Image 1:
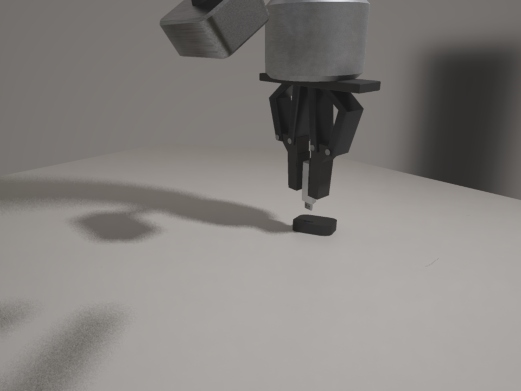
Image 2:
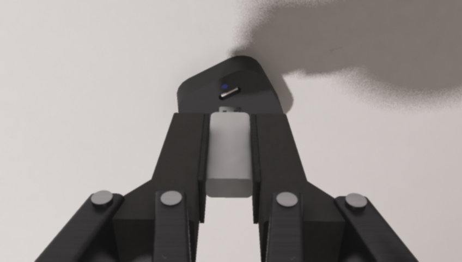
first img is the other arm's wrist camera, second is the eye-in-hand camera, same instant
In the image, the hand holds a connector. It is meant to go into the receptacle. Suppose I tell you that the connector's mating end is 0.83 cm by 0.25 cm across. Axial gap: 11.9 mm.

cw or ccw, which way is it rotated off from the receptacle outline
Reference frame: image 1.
cw
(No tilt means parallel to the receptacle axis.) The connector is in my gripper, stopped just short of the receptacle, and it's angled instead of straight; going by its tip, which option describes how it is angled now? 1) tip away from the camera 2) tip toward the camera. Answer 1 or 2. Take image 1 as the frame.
1
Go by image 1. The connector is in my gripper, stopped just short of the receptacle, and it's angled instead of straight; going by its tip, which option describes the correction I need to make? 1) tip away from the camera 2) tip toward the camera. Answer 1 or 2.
2
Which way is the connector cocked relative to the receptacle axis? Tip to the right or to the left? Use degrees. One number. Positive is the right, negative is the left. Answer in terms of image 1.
1.5
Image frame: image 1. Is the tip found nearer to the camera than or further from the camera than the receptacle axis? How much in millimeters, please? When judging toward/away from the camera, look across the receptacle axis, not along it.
3 mm nearer
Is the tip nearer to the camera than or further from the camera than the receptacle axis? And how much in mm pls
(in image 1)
3 mm nearer
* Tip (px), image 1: (308, 208)
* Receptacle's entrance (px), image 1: (308, 221)
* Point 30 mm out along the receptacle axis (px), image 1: (310, 187)
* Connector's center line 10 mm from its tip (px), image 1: (308, 198)
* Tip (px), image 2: (230, 109)
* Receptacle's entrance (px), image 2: (229, 93)
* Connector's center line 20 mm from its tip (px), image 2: (229, 142)
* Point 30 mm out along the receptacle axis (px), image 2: (243, 153)
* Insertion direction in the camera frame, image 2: [-0.14, -0.69, 0.71]
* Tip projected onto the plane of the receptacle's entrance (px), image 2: (225, 87)
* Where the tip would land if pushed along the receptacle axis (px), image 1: (307, 222)
